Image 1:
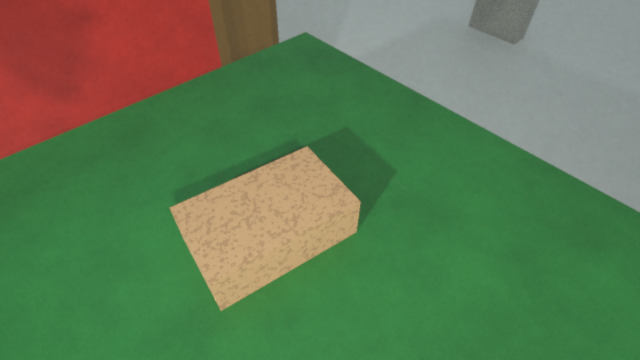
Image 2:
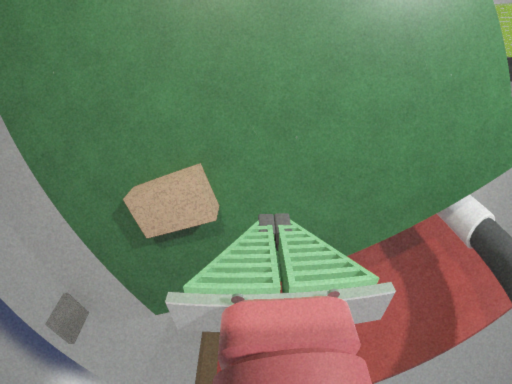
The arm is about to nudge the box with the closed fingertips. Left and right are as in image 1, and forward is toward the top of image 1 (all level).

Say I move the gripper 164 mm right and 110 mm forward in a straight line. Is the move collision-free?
Yes
